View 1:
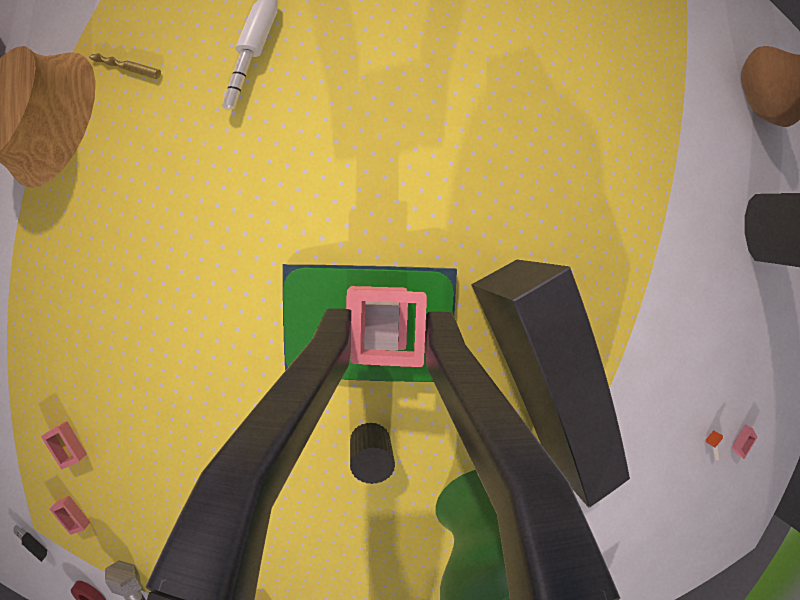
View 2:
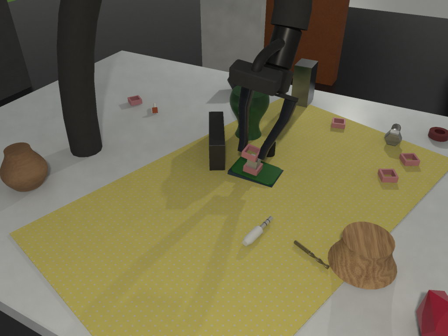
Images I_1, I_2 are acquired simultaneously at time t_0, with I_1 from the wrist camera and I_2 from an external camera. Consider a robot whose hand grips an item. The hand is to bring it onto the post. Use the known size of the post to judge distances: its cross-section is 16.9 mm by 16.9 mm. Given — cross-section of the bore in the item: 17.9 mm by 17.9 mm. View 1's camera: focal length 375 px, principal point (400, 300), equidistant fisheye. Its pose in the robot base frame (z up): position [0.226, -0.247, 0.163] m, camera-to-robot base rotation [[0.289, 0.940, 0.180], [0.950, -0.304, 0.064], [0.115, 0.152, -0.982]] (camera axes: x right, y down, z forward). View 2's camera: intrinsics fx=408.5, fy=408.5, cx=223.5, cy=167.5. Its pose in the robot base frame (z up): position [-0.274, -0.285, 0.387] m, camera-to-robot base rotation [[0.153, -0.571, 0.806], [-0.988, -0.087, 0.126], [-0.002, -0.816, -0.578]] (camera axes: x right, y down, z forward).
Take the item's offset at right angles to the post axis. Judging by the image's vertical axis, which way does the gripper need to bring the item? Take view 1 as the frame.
Down
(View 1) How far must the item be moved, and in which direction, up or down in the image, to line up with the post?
1.7 mm down
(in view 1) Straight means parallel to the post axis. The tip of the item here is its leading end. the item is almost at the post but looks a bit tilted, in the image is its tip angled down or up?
its tip is angled down.
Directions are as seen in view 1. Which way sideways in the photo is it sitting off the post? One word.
right
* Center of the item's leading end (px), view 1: (390, 325)
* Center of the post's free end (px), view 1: (375, 327)
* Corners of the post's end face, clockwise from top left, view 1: (352, 304), (399, 305), (397, 350), (352, 349)
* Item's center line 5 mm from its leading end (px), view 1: (388, 327)
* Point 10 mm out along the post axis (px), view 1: (374, 334)
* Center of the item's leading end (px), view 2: (251, 155)
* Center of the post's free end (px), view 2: (254, 157)
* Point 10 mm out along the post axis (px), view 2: (255, 152)
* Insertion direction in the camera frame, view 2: [-0.08, 0.79, 0.61]
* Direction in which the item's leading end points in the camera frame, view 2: [-0.11, 0.71, 0.69]
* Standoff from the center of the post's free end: 4.3 mm
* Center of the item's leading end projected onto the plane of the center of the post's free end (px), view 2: (250, 157)
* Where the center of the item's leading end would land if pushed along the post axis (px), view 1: (390, 322)
